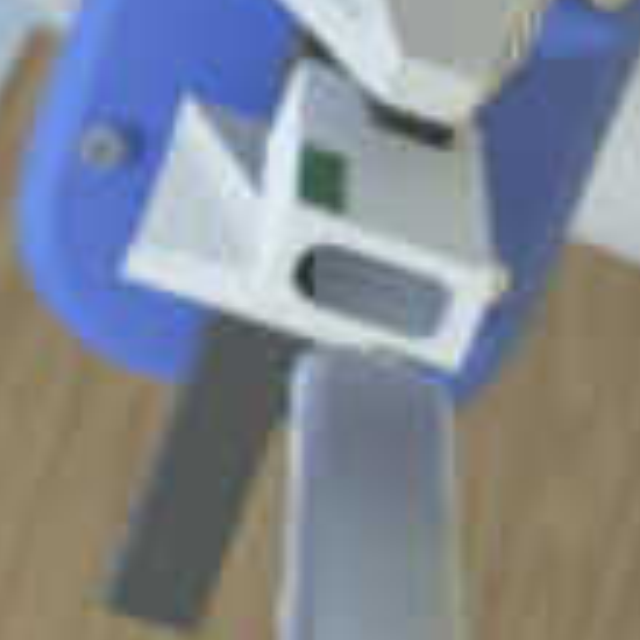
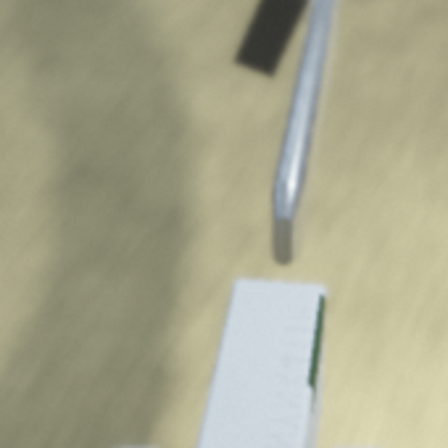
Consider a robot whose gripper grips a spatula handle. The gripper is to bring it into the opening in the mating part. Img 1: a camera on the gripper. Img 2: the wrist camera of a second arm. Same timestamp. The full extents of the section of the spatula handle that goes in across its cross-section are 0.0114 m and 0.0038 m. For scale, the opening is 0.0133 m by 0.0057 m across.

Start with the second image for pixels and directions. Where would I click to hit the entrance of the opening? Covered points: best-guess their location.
x=279, y=348
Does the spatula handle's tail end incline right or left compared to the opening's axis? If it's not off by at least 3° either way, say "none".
none
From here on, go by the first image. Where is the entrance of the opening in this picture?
x=374, y=292
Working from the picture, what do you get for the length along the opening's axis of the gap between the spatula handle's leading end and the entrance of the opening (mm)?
18
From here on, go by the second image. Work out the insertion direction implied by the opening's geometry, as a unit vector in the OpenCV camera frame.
[-0.12, 0.61, -0.78]
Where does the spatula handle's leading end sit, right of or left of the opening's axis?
Left
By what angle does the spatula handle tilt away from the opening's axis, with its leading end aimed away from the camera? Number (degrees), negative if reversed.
0.0
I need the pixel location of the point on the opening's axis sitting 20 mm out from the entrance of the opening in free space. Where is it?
x=298, y=237
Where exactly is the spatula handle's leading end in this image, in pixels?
x=282, y=241
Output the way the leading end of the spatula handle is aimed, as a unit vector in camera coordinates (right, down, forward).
[-0.12, 0.61, -0.78]
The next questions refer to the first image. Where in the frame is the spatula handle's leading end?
x=373, y=367
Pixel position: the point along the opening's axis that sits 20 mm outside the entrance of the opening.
x=374, y=401
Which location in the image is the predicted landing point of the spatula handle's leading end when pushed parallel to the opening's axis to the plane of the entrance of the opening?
x=372, y=272
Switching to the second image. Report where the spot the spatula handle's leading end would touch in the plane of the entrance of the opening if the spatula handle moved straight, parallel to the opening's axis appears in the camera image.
x=264, y=341
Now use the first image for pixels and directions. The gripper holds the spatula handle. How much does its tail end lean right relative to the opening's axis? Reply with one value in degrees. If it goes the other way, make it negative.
0.0
